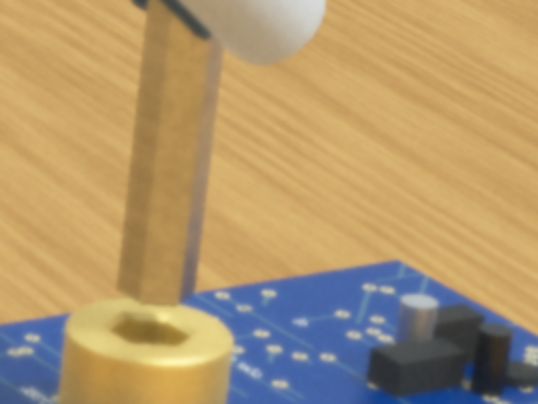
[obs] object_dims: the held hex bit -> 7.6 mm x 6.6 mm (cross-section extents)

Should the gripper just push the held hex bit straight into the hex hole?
Yes. It's lined up and straight, so guide it straight in.

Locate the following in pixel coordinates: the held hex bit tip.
[155, 295]

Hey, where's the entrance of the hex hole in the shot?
[149, 328]

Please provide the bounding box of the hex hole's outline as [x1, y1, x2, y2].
[109, 314, 190, 343]

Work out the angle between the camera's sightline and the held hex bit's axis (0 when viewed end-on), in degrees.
69

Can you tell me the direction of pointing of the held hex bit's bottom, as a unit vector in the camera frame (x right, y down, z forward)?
[-0.08, 0.91, 0.41]

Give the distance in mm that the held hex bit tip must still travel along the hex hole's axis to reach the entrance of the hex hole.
3.6 mm

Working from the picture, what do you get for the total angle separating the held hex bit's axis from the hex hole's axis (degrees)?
0
